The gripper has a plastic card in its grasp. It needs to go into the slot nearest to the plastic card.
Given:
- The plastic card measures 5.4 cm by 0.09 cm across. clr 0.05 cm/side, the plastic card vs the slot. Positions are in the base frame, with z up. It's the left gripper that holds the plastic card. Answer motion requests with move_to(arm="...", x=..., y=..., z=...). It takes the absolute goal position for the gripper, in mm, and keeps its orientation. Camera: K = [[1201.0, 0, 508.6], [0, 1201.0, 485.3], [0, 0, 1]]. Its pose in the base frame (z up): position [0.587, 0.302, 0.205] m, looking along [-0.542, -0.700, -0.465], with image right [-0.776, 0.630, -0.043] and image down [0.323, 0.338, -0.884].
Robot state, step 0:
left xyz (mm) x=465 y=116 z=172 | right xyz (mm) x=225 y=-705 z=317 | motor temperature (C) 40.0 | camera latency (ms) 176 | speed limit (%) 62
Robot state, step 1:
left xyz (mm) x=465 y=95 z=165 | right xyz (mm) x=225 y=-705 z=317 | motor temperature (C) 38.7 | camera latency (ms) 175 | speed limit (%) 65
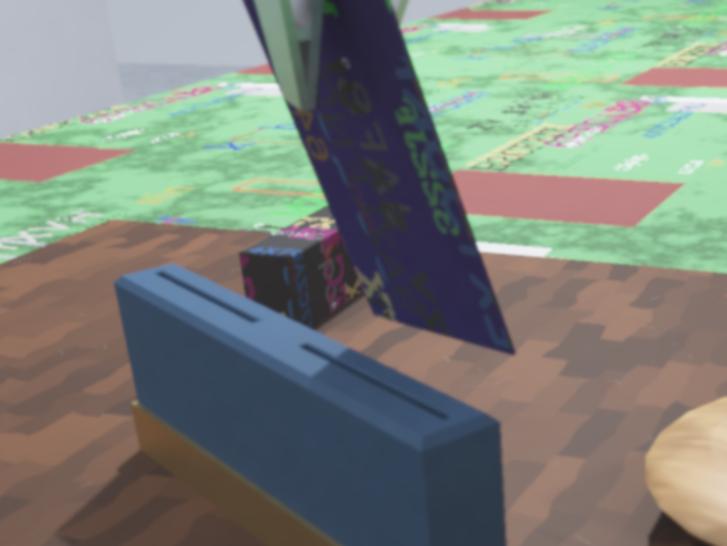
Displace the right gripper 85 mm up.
move_to(arm="right", x=225, y=-705, z=402)
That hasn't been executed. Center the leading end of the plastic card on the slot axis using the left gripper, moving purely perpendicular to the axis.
move_to(arm="left", x=483, y=95, z=165)
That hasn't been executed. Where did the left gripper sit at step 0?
x=465 y=116 z=172
